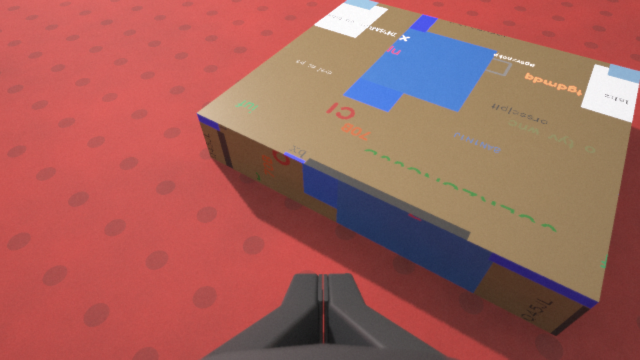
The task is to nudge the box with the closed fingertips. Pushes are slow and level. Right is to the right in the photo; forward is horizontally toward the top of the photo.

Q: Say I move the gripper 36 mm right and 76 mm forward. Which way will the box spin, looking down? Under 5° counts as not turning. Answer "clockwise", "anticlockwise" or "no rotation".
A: no rotation
